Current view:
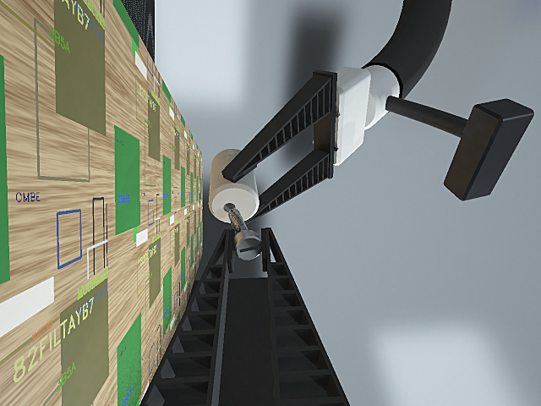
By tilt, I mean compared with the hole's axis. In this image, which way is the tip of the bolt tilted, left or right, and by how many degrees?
Left, 10 degrees
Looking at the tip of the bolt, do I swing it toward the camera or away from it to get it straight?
Toward
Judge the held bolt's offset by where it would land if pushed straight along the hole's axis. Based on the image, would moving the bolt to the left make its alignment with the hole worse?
No
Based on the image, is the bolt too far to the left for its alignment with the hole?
No
